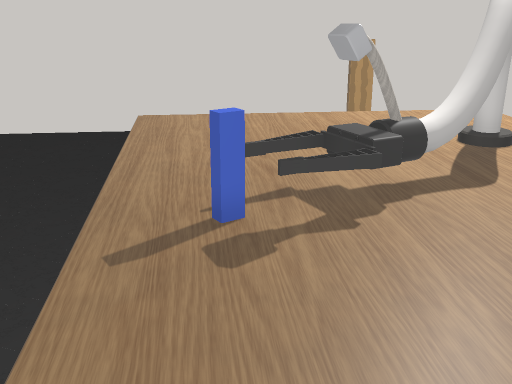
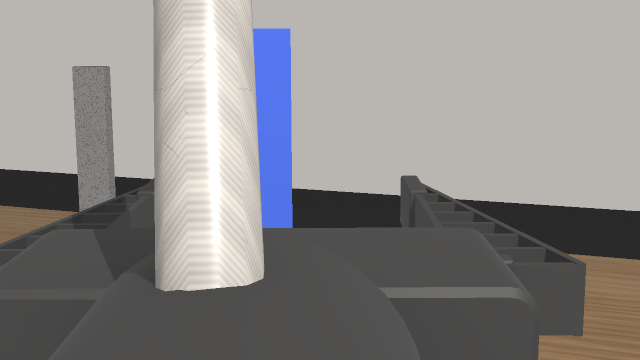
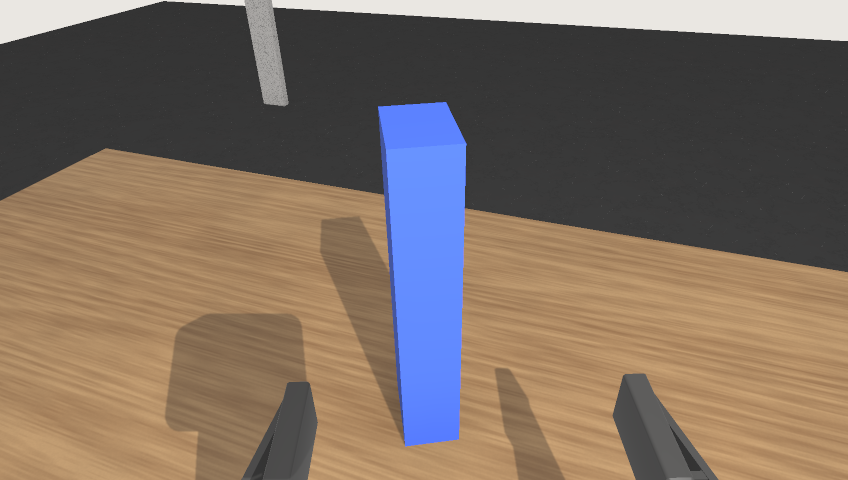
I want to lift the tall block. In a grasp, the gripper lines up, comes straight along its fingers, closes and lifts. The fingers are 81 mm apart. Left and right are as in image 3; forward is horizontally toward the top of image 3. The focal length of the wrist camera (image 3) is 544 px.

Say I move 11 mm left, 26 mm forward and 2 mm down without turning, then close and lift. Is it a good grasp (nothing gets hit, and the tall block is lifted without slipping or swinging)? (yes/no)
no

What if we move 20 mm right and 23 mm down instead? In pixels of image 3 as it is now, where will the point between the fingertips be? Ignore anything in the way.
(531, 450)

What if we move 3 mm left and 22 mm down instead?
(452, 449)

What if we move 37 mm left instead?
(326, 400)

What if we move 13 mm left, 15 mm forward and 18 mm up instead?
(414, 310)

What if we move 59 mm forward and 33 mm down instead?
(454, 334)

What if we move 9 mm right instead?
(499, 398)

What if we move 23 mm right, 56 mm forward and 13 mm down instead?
(518, 299)
